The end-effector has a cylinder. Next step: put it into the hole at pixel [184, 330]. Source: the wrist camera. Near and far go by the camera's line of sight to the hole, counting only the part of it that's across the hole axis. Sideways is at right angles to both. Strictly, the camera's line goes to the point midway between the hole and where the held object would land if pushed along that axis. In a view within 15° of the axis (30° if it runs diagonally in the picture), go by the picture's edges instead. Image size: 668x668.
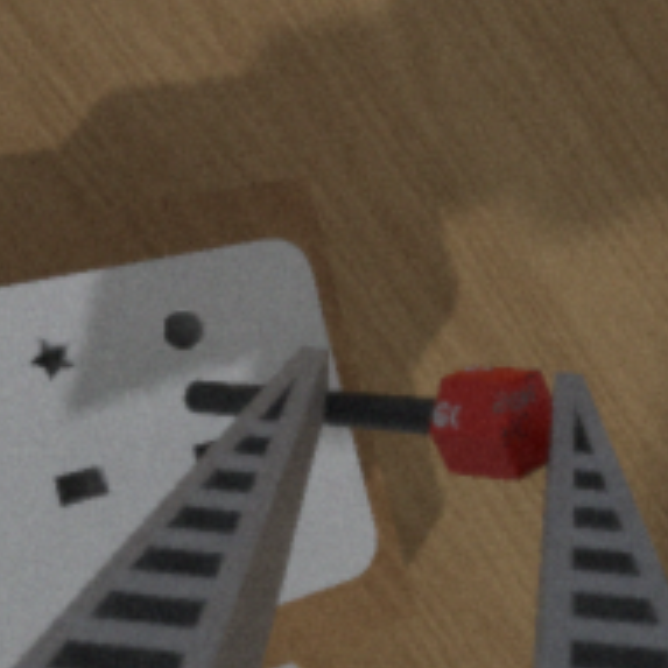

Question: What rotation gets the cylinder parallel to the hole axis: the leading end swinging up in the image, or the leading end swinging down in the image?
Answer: Down
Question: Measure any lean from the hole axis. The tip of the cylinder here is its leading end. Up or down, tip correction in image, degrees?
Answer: Down 19°
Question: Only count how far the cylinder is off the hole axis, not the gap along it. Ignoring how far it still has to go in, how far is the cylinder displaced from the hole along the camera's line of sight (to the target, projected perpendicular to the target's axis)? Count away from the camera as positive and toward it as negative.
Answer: -5.2 mm
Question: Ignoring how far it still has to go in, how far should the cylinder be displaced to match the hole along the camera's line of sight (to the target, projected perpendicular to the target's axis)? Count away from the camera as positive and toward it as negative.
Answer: +5.2 mm
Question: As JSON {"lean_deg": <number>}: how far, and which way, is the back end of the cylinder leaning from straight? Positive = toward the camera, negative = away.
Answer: {"lean_deg": -25}
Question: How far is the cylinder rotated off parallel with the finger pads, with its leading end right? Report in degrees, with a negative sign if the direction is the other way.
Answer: -60
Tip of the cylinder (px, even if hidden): (193, 396)
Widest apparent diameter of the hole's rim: 40 px
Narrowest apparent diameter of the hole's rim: 39 px
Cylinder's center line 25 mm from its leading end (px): (311, 406)
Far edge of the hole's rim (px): (202, 322)
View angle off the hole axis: 16 degrees
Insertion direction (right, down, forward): [-0.49, 0.19, 0.85]
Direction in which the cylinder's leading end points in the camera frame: [-0.86, 0.00, 0.51]
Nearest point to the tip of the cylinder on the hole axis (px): (195, 324)
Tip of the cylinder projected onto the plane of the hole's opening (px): (182, 400)
